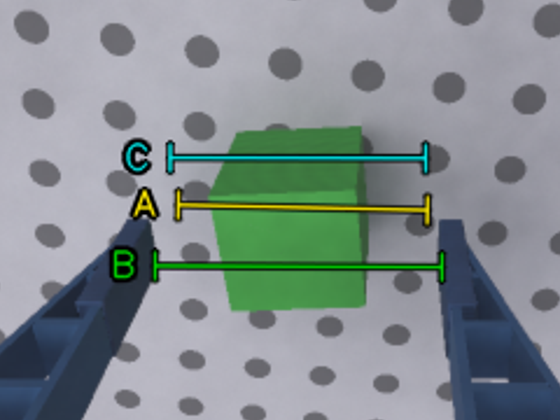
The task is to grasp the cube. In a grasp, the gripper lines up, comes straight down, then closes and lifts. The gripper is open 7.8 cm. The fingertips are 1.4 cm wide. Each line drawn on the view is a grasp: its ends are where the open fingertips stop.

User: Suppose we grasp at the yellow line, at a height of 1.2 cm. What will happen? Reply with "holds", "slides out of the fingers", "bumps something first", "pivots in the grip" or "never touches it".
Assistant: holds
